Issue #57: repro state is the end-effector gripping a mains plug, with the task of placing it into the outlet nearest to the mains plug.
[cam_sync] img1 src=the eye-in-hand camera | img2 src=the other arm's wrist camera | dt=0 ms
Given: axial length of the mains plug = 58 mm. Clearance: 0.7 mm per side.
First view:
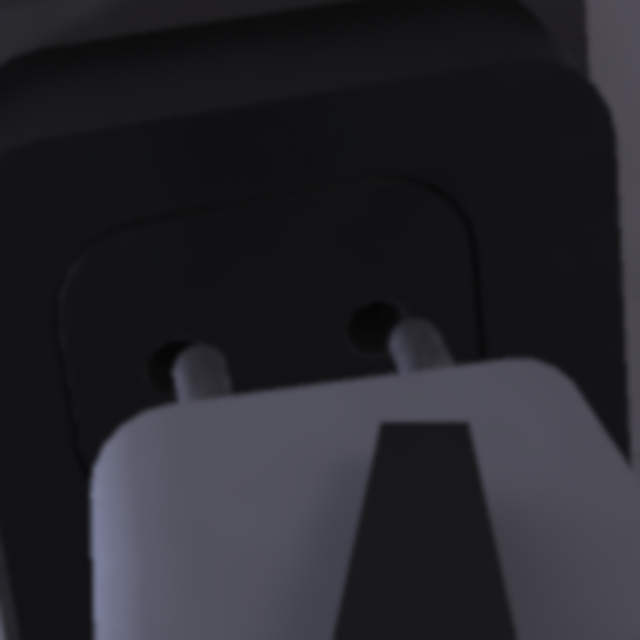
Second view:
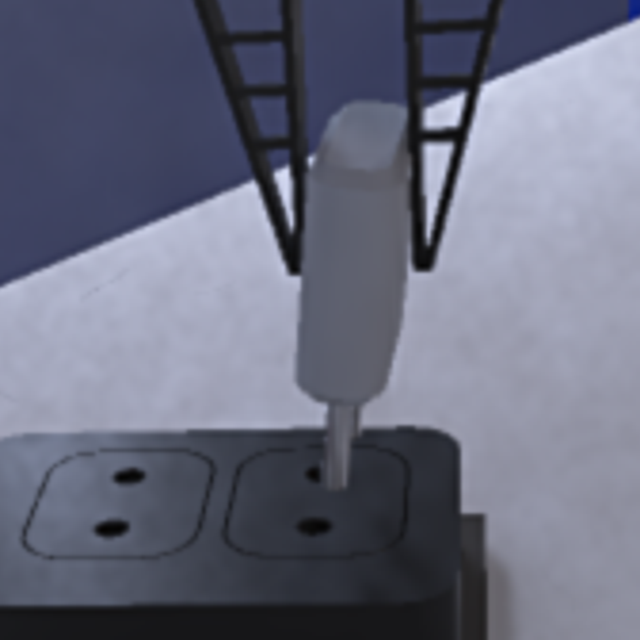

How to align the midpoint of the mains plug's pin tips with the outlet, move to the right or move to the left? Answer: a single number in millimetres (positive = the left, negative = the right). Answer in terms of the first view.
2.4
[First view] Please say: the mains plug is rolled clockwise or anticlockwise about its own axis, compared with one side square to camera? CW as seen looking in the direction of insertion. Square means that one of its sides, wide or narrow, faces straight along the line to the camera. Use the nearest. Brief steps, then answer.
Across its tip, its midline runs from (175, 369) to (435, 336)
Square to the camera, that would run from (181, 399) to (430, 306)
So it's rolled about 14° clockwise
=> Clockwise
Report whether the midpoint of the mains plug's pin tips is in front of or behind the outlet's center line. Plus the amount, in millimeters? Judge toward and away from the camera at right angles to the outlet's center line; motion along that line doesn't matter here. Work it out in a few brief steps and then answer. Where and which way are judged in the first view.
The first view: tip at (307, 352), outlet at (278, 348)
The second view: tip at (341, 460), outlet at (318, 499)
Let g be the gap along the axis, d the offset away from the first view's camera, and s the offset to the right in the first view
s ≈ 2.4 mm
In the first view it looks 1.0 mm out along the axis: 0.54 g + 0.84 d - 0.01 s = 1.0
In the second view it looks 6.5 mm out along the axis: 0.87 g - 0.02 d - 0.49 s = 6.5
Solving: g = 8.7 mm, d = -4.4 mm
=> In front, 4.4 mm
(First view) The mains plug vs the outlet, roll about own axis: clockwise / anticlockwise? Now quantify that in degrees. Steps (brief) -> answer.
Across its tip, its midline runs from (175, 369) to (435, 336)
Matched to the outlet, that would run from (176, 378) to (434, 327)
So it's rolled about 4° clockwise
=> Clockwise, 4°
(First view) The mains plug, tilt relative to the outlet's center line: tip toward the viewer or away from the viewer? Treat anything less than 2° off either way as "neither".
Away
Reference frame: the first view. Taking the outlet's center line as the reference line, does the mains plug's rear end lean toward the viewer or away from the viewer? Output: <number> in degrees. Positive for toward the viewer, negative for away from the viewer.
7
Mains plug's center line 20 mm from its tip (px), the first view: (345, 466)
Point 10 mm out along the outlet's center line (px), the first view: (295, 409)
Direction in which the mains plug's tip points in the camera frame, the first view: [-0.22, -0.17, 0.96]
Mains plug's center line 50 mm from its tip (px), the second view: (363, 182)
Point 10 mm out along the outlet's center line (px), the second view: (315, 449)
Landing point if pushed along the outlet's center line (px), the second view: (343, 504)
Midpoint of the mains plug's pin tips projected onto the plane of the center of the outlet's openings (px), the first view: (293, 302)
